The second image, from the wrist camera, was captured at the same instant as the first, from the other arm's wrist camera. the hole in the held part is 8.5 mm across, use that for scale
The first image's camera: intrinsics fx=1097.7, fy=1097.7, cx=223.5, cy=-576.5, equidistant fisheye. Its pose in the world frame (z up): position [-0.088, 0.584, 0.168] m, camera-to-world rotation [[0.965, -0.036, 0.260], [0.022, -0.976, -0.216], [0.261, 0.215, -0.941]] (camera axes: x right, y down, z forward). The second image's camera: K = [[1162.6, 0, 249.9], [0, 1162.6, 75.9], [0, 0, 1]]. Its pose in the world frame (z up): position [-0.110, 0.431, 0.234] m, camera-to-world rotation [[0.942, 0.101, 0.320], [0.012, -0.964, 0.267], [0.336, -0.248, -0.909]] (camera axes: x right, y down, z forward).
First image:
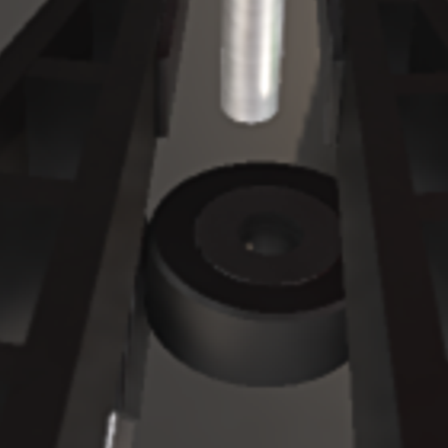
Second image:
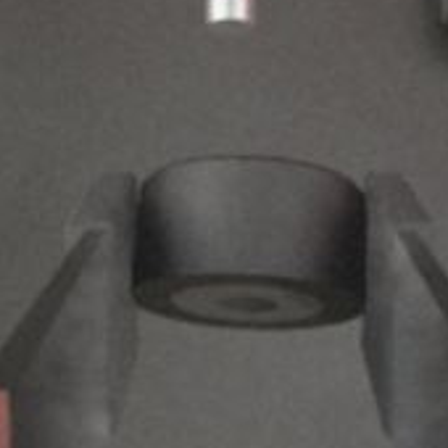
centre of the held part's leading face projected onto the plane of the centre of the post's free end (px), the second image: [253, 23]
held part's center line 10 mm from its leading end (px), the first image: [263, 279]
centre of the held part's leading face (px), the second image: [253, 193]
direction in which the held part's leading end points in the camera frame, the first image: [0.07, -1.00, -0.06]
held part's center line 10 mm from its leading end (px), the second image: [249, 264]
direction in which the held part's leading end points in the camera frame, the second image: [0.05, -0.91, 0.41]
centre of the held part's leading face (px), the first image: [270, 232]
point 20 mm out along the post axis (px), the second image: [229, 160]
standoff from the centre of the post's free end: 25.0 mm
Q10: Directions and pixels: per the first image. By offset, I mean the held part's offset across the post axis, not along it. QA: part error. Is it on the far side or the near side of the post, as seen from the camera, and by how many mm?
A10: Near side, 1.2 mm
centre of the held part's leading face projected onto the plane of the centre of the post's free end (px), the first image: [278, 110]
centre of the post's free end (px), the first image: [250, 102]
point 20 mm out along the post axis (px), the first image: [246, 202]
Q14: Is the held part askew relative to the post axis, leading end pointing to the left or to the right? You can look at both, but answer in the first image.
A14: right
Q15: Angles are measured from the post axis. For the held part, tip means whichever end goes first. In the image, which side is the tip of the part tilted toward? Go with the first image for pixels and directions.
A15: Right
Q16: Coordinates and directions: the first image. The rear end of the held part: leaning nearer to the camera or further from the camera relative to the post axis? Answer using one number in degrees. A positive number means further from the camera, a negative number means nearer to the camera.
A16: -7
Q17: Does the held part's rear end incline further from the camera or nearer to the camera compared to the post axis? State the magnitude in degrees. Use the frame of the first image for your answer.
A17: 7 degrees nearer
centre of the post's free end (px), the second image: [230, 26]
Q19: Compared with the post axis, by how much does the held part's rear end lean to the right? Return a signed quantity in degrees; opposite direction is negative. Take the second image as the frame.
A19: -3
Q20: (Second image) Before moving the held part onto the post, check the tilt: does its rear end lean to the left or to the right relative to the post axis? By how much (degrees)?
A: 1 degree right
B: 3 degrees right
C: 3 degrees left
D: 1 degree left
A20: C
